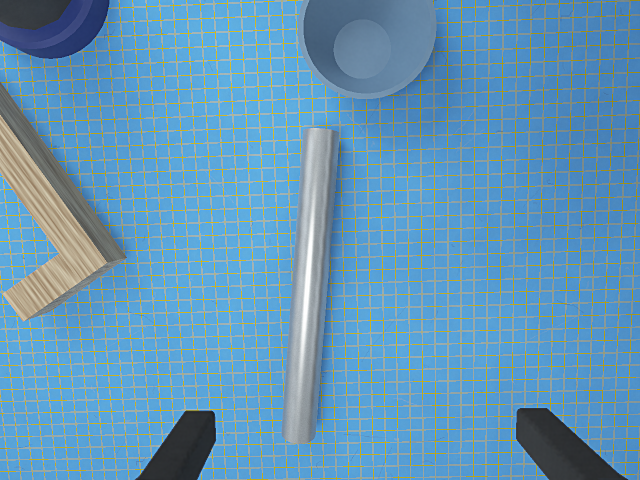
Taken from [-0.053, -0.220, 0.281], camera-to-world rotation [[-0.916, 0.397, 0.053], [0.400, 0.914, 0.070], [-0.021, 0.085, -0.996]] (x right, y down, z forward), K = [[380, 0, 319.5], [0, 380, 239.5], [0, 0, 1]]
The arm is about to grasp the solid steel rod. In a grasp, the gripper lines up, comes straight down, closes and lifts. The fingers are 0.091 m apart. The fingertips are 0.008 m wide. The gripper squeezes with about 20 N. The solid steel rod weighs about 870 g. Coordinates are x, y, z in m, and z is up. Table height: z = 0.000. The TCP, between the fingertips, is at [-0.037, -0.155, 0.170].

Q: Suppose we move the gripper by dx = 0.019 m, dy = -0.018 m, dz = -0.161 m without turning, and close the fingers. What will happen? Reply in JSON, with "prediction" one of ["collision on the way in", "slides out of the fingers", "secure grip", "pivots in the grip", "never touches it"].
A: {"prediction": "secure grip"}
